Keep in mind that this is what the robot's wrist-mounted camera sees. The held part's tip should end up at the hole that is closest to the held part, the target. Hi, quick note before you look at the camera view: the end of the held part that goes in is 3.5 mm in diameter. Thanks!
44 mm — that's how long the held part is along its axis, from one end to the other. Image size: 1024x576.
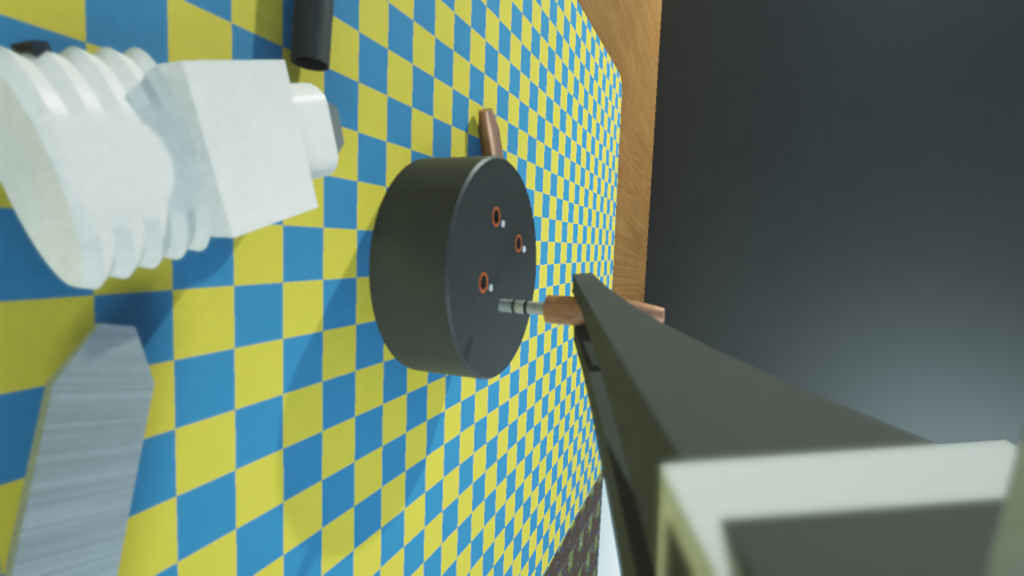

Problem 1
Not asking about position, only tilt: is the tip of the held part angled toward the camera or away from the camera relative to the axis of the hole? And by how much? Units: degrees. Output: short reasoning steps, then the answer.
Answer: If it were straight, the held part would be seen about 67° from end-on
It's seen about 67° from end-on
Its back end leans 67 - 67 = 0°
=> 0 degrees

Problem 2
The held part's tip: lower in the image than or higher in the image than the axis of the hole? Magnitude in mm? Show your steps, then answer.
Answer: Tip at (498, 305), hole at (483, 282)
Gap along the axis ≈ 5.0 mm
Pushed straight in, it lands at (482, 303)
Its miss has a component of 21.2 px down in the image
Scale that way ≈ 3.61 px/mm
Offset = 21.2 / 3.61 = 5.9 mm
=> 5.9 mm lower
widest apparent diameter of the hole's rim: 15 px
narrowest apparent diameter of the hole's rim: 6 px
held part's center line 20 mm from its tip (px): (569, 310)
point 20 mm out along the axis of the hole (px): (552, 286)
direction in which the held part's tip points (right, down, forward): [-0.93, -0.06, 0.37]
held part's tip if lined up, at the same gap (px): (500, 283)
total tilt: 0 degrees
